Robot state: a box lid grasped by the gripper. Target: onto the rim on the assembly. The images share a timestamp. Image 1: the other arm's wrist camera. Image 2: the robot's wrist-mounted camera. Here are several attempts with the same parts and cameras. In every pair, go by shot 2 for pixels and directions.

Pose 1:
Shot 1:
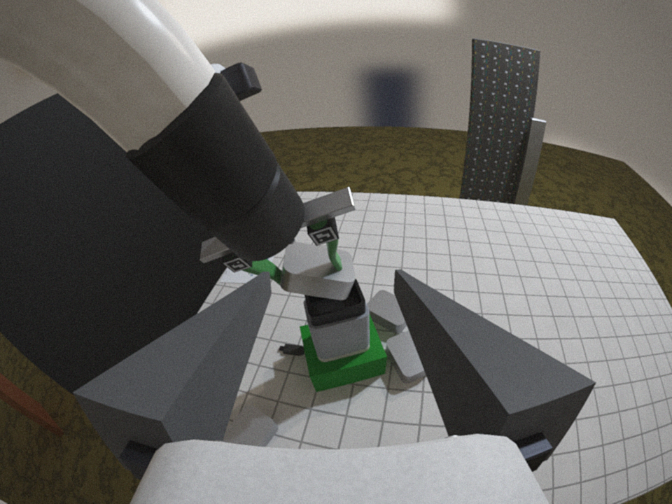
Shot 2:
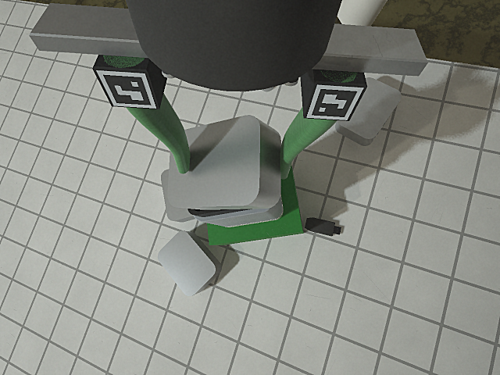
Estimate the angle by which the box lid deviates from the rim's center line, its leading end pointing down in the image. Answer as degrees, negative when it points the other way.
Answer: -2
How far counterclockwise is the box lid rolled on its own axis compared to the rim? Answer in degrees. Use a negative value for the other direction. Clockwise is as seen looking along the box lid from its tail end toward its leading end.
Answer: -10
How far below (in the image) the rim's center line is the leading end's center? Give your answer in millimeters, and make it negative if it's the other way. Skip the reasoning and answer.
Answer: 0.0
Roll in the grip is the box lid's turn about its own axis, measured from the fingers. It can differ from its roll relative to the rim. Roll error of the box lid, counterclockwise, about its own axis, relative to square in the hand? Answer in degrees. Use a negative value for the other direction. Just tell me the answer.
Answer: 2
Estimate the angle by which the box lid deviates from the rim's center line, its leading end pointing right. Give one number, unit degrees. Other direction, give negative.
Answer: 21
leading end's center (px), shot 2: [234, 171]

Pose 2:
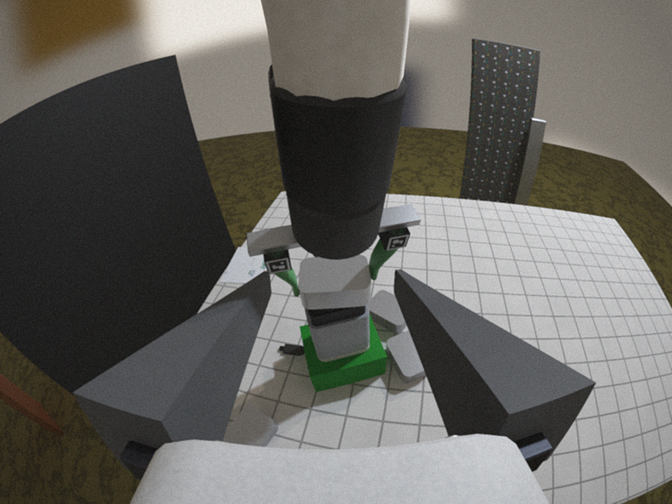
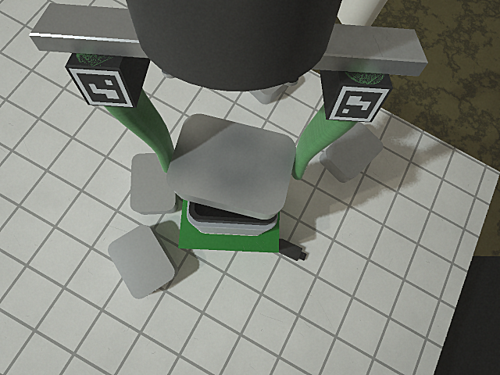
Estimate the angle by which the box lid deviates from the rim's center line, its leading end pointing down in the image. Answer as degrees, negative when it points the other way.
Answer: 0
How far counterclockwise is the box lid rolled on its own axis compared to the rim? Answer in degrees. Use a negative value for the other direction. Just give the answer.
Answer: -11
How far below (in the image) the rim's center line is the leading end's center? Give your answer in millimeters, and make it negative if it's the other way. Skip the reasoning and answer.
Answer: -7.1
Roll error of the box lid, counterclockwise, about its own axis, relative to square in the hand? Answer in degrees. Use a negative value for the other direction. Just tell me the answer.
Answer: -11
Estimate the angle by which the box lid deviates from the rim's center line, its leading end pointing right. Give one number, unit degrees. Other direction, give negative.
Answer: 3
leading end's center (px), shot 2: [233, 173]
